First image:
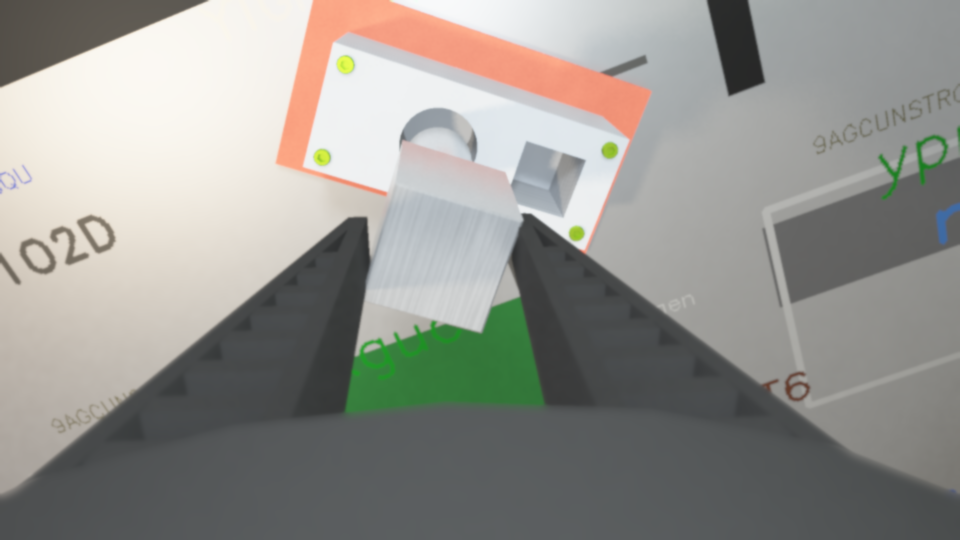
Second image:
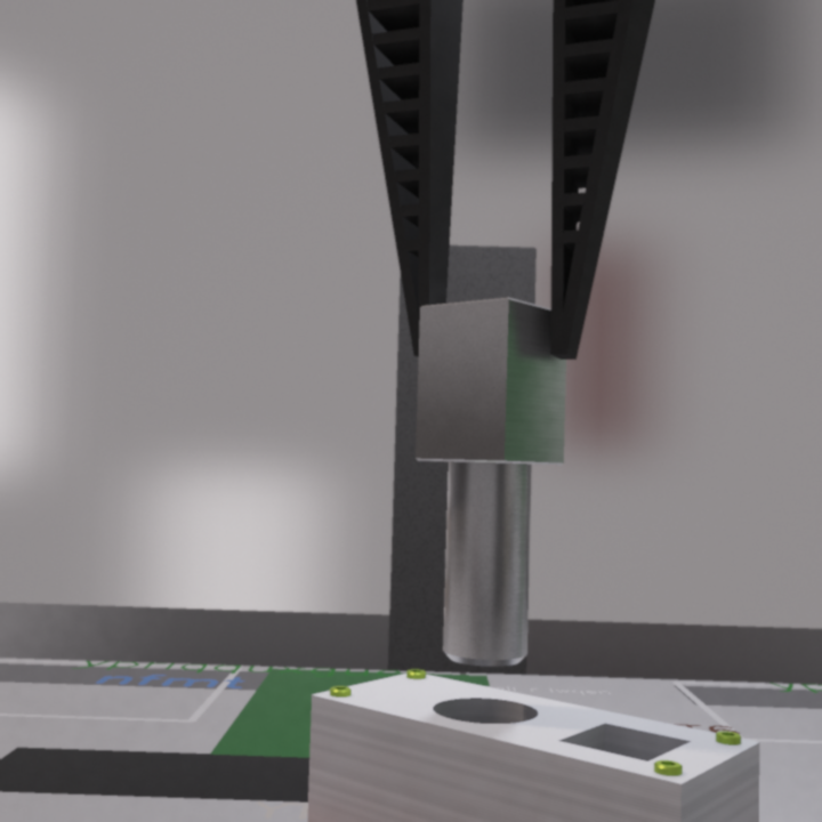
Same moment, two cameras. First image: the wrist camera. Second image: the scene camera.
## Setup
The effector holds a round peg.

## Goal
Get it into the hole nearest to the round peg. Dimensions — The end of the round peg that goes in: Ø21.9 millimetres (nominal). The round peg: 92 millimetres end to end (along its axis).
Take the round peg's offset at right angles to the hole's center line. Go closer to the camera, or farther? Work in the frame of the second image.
Farther.
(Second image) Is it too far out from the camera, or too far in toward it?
Too far in toward the camera, 1 mm.
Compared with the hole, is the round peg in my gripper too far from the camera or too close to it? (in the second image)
It's too close to the camera.
